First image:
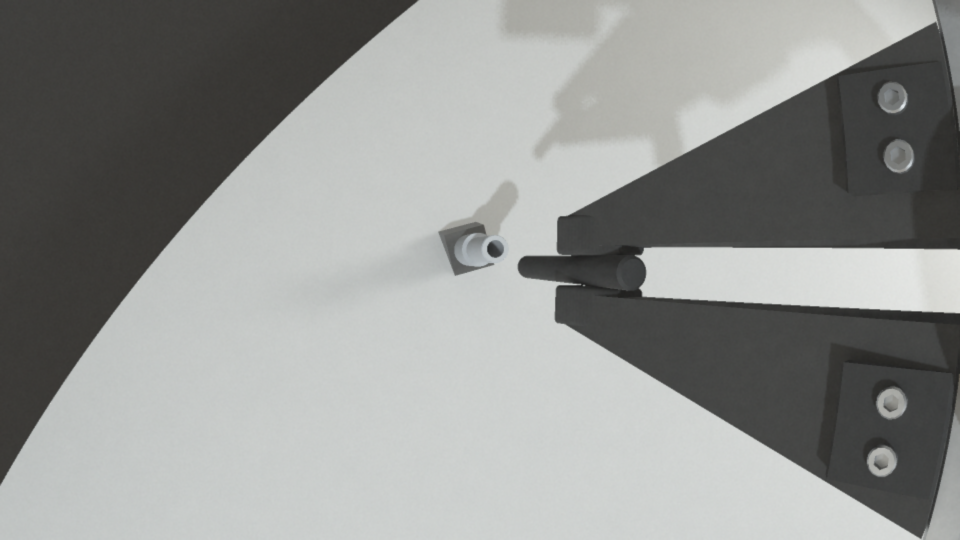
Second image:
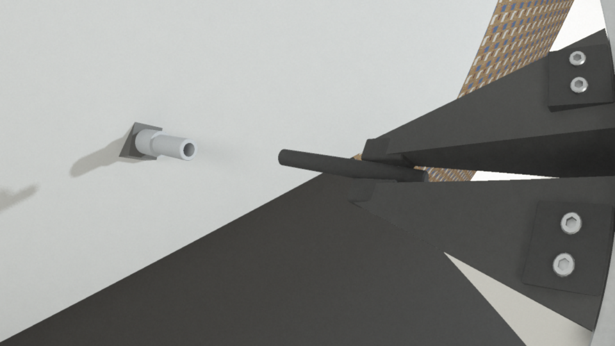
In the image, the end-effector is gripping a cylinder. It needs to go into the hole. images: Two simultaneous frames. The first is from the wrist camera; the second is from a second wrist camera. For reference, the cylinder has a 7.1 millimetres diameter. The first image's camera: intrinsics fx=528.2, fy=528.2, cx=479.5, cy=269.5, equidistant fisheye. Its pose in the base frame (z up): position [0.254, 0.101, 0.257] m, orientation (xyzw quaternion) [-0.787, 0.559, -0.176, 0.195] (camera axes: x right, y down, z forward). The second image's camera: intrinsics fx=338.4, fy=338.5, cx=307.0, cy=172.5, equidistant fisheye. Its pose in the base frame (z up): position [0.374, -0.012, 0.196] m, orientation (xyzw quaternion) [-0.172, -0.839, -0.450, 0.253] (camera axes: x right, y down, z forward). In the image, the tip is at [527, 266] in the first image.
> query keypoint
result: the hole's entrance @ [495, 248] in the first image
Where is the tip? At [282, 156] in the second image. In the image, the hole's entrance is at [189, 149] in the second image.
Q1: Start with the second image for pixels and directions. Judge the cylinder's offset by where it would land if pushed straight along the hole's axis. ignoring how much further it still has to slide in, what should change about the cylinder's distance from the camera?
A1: make it closer
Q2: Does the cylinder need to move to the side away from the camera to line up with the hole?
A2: No
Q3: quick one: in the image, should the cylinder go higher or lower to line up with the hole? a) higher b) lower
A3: b
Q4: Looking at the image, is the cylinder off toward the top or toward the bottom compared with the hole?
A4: It's off toward the top of the image.
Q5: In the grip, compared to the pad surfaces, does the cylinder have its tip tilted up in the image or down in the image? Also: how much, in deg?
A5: 1 degree down
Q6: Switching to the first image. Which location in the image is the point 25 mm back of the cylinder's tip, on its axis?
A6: [559, 268]
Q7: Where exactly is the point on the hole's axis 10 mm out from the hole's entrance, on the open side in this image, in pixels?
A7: [502, 248]
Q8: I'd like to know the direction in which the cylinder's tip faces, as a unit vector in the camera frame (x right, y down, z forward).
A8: [-0.25, -0.03, 0.97]
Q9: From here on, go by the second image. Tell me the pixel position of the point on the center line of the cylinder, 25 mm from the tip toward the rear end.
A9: [331, 165]
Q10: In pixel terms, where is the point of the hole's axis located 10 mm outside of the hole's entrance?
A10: [200, 151]
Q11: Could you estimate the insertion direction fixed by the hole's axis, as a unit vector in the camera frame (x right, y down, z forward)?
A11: [-0.81, -0.16, 0.56]
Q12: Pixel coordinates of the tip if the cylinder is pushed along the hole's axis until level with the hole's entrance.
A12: [200, 143]
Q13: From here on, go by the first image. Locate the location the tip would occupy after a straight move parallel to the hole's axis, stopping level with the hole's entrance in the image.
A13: [482, 263]
